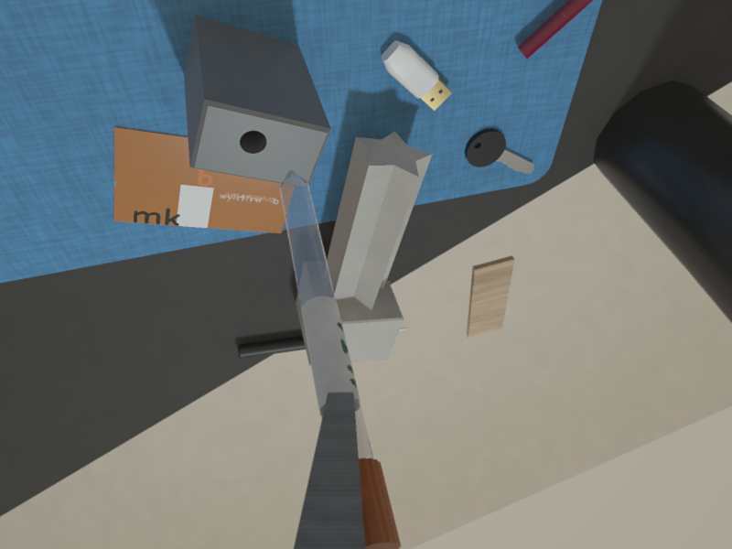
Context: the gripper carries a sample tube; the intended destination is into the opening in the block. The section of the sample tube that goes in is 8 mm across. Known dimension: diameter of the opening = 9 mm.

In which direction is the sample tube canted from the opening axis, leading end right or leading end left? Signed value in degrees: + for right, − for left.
2
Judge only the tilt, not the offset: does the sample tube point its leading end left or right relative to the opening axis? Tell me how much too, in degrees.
right, 2°
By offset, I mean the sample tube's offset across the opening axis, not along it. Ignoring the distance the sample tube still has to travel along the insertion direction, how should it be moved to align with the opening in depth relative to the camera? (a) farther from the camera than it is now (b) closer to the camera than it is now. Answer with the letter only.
a
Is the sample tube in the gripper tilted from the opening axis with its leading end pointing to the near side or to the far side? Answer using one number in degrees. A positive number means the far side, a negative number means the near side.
0
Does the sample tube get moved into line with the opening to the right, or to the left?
left
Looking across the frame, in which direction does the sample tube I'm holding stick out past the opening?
To the right.
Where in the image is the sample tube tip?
(291, 173)
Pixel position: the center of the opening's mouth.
(253, 142)
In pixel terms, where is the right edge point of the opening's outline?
(266, 139)
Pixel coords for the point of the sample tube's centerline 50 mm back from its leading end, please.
(319, 308)
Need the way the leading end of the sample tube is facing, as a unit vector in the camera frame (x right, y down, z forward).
[-0.22, -0.73, 0.65]
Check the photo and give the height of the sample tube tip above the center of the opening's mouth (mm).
33 mm
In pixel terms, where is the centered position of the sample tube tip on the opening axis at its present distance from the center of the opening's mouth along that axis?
(266, 203)
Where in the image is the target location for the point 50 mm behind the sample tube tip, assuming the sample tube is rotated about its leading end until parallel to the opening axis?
(327, 306)
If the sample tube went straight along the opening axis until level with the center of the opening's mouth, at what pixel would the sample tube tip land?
(274, 113)
